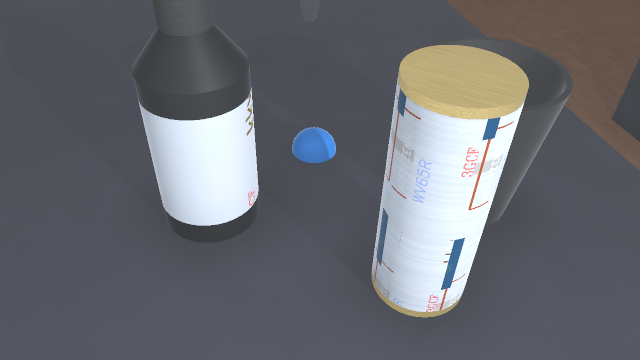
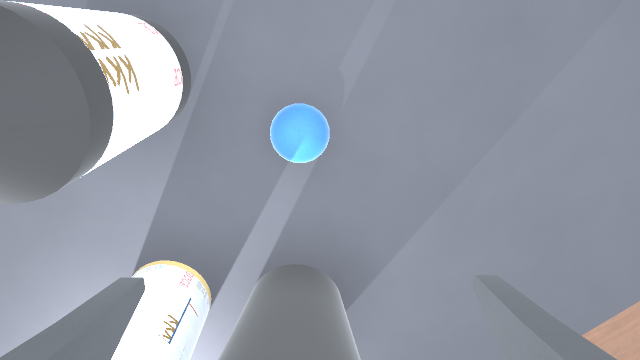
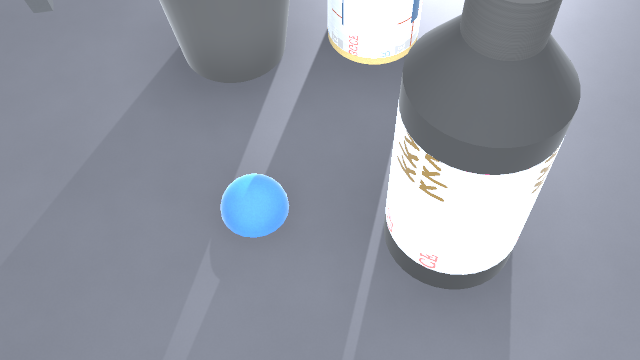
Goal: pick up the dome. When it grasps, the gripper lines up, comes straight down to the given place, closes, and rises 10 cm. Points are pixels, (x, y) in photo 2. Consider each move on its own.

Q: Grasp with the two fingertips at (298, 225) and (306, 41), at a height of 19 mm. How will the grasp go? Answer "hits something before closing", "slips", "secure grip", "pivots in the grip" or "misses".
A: misses

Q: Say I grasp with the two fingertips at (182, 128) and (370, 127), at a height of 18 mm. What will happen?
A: A finger hits the bottle on the way in.
